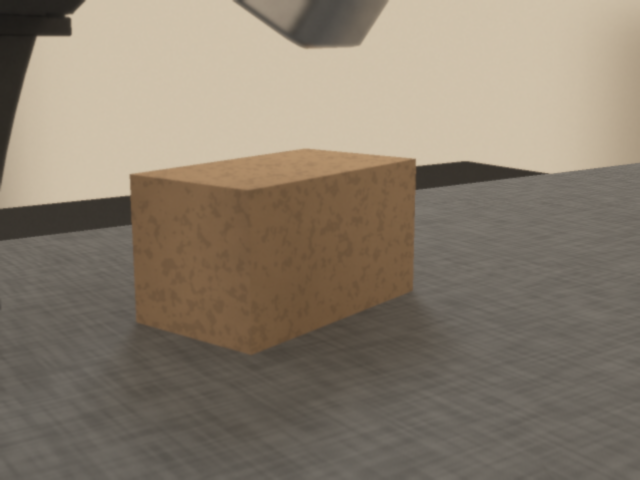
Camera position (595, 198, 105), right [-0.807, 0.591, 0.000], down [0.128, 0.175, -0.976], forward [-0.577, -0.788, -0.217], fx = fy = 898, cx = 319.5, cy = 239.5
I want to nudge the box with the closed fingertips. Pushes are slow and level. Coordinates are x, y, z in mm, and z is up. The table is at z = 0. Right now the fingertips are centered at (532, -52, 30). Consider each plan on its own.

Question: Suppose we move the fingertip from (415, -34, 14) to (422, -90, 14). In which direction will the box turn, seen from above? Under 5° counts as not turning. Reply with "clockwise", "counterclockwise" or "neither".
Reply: clockwise

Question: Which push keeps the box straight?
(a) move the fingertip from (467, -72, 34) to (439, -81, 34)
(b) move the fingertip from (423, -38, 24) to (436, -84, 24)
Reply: (a)

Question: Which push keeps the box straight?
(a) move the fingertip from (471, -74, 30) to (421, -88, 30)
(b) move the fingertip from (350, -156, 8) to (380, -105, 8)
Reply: (a)
